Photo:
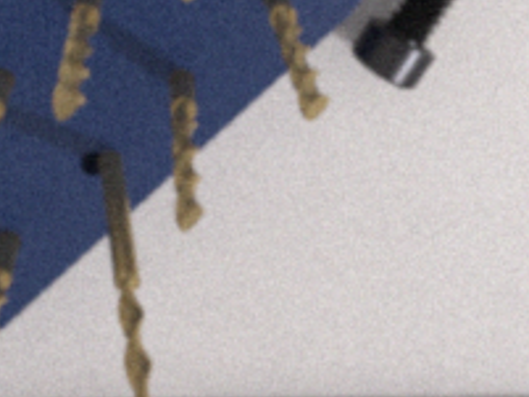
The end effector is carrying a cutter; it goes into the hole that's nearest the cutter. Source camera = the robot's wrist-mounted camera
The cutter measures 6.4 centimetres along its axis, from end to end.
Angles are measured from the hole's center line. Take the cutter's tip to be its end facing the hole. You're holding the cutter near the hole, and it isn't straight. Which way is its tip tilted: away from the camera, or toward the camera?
toward
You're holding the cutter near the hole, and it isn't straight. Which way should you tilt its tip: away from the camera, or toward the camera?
away
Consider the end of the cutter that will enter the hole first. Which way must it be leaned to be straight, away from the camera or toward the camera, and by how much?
Away from the camera, 13°
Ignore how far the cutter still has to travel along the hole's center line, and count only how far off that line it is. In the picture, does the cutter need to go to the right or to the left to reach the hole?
It needs to go to the left.
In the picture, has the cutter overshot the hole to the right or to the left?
It has overshot to the right.
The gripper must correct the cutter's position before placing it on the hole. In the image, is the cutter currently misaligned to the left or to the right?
To the right
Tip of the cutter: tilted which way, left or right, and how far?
8° to the left
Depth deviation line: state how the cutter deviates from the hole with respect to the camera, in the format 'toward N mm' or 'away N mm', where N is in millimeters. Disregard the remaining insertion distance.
toward 1 mm
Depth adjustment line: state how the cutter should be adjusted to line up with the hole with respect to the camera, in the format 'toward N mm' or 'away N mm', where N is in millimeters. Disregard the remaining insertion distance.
away 1 mm
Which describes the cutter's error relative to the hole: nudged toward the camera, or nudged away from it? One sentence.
It's nudged toward the camera.
